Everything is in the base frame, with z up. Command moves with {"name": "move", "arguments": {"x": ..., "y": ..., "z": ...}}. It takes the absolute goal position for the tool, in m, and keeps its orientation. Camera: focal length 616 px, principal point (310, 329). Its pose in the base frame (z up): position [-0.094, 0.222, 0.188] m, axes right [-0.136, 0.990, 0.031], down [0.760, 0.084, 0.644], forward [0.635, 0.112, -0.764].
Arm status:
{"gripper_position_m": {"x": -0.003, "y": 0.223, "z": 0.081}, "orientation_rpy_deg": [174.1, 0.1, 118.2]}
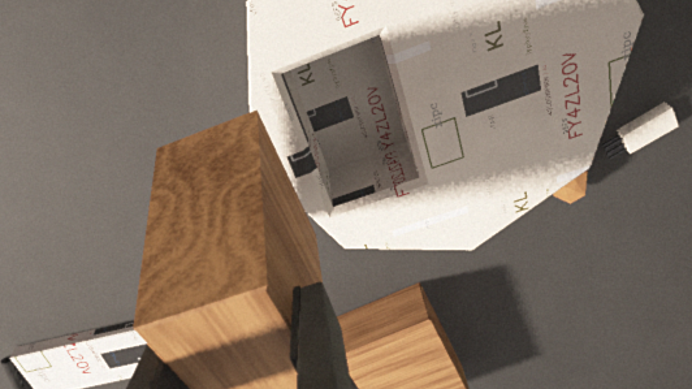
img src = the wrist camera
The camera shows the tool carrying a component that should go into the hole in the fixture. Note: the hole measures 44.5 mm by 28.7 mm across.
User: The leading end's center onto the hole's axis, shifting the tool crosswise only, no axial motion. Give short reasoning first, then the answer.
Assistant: Now at {"x": -0.003, "y": 0.223, "z": 0.081}
Move by {"x": -0.014, "y": 0.031, "z": 0.000}
x: -0.003 - 0.014 = -0.017
y: 0.223 + 0.031 = 0.254
z: 0.081 + 0.000 = 0.081
Answer: {"name": "move", "arguments": {"x": -0.017, "y": 0.254, "z": 0.081}}
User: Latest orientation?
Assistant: [174.1, 0.1, 118.2]
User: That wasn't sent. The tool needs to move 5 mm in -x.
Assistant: {"name": "move", "arguments": {"x": -0.008, "y": 0.223, "z": 0.081}}
